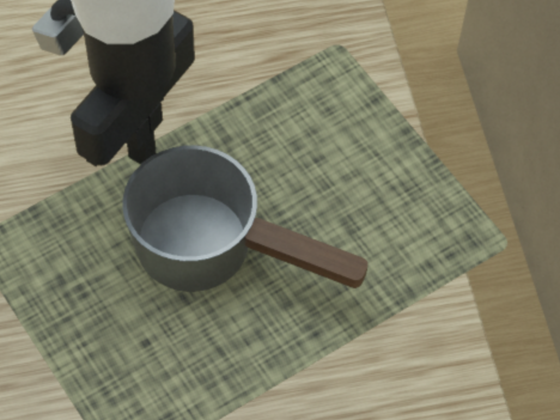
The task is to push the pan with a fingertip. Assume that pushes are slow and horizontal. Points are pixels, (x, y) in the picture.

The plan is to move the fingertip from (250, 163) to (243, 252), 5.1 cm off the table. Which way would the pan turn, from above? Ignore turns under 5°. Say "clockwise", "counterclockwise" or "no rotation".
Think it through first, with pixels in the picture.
In the picture, it goes mostly down.
The center of mass is at (198, 228). Projected to the push's height, it's at (197, 214).
The push's line passes right of the center of mass.
Pushing down, right of the center of mass, turns it clockwise.
Answer: clockwise
